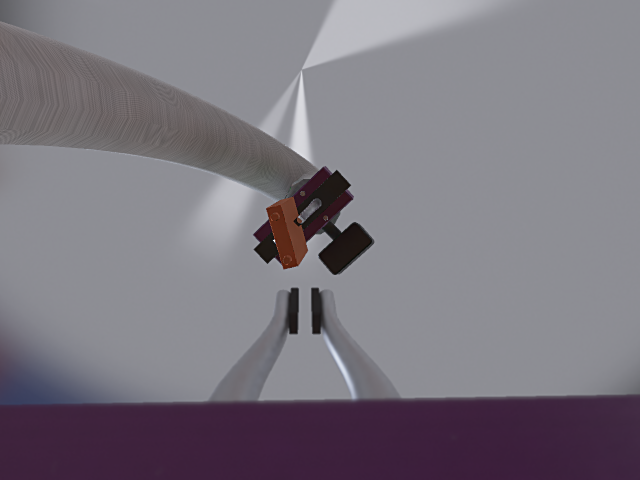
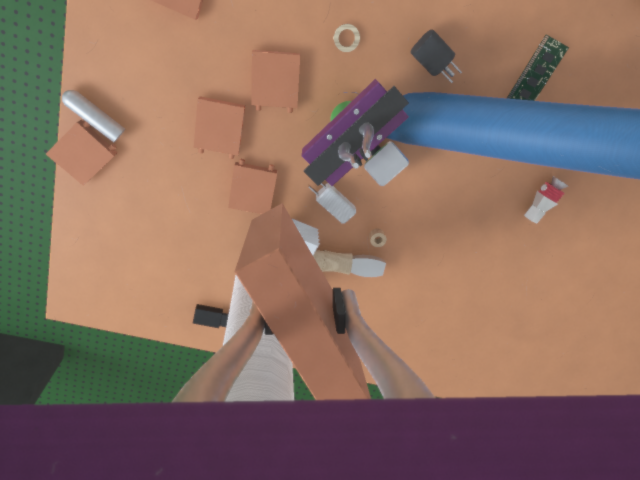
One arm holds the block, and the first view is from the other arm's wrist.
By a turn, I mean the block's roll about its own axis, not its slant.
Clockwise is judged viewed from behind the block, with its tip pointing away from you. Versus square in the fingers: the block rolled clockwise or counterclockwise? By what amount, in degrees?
counterclockwise, 29 degrees
